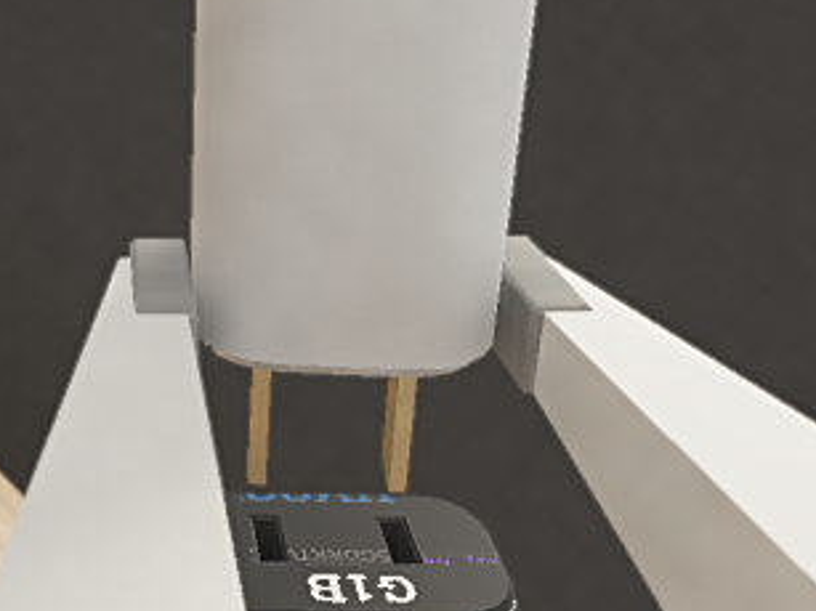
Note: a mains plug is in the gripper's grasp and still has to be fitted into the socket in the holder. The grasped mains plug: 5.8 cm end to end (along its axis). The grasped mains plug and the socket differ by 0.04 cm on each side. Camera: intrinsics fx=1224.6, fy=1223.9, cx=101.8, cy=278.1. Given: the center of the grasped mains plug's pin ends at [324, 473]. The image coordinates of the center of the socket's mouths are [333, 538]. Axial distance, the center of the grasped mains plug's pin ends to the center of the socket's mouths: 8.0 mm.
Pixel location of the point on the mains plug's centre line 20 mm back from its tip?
[338, 277]
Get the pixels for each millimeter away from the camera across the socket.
5.8
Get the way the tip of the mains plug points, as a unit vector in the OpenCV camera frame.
[0.01, 0.93, 0.38]
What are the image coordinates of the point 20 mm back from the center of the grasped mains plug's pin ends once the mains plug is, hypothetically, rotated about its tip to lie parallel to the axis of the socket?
[344, 279]
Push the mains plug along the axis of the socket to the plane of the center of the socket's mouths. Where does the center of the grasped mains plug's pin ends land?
[317, 544]
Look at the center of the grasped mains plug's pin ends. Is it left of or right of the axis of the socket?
Left
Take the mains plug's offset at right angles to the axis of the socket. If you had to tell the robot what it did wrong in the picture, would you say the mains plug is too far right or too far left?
I'd say it's too far left.
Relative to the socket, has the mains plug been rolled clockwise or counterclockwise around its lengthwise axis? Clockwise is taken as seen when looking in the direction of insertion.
Clockwise
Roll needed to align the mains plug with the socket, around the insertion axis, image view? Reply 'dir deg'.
ccw 7
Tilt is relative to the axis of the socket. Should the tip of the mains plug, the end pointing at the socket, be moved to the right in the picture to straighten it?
No
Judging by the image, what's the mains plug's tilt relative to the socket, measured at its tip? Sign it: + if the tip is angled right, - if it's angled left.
2°
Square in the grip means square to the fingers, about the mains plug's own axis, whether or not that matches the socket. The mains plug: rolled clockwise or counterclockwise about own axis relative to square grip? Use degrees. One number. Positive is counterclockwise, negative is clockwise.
-7
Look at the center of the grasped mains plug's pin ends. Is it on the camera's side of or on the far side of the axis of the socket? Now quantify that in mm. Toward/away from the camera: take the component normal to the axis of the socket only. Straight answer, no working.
1.4 mm to the camera's side
